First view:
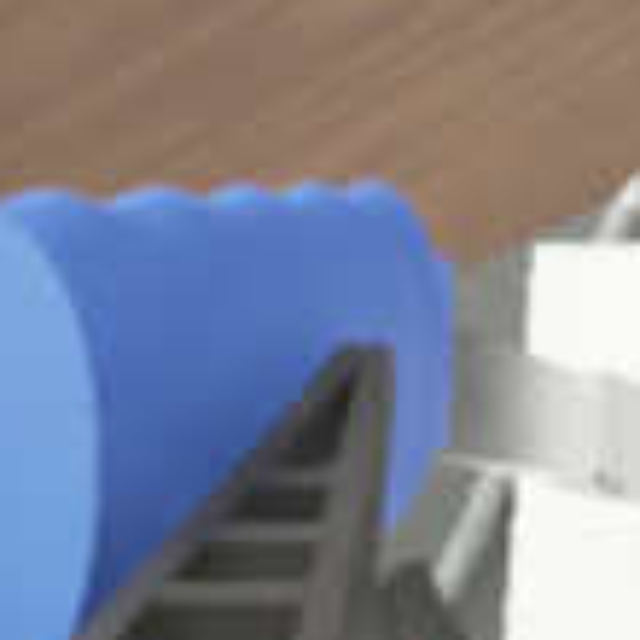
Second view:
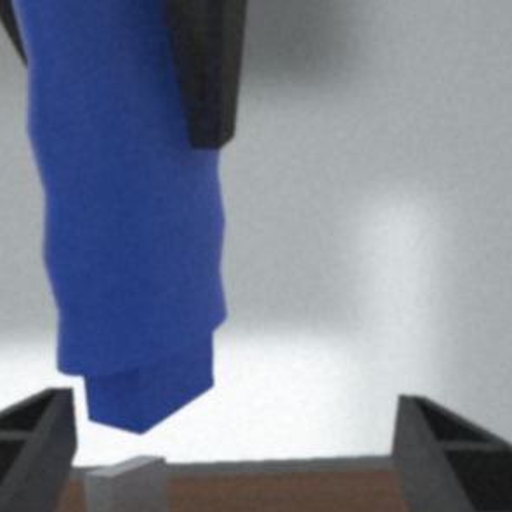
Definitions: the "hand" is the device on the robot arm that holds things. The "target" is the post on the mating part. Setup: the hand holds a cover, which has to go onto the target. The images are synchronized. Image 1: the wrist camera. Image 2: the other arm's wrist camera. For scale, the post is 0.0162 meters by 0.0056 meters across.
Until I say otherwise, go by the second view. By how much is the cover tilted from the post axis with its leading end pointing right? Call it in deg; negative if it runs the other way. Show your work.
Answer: Leading end at [154, 403]
50 mm back along its center line: [133, 87]
If it were straight, that would be at [139, 100]
The difference has a component of 7.1 px left
At about 6.61 px/mm, that's 7.1 / 6.61 = 1.1 mm
Its rear end leans asin(1.1 / 50) = 1° that way, so its leading end points right
Answer: 1
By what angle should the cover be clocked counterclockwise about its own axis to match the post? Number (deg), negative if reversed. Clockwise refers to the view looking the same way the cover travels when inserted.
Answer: 3
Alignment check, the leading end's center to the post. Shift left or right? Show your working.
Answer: Leading end at [154, 403], post at [127, 464]
Gap along the axis ≈ 10.3 mm
Pushed straight on, it lands at [157, 463]
Its miss has a component of 30.1 px right
Scale that way ≈ 5.87 px/mm
Offset = 30.1 / 5.87 = 5.1 mm
Answer: left
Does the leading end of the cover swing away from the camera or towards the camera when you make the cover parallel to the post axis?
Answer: towards
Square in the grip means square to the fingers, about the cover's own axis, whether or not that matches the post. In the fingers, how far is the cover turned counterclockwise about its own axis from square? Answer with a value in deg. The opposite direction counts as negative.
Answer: -2
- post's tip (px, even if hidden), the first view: [407, 382]
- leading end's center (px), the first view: [403, 349]
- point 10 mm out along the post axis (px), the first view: [367, 371]
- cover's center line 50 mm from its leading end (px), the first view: [214, 409]
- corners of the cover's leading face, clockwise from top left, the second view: [84, 422], [164, 375], [216, 387], [142, 438]
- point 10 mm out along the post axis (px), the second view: [124, 406]
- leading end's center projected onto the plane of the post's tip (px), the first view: [443, 362]
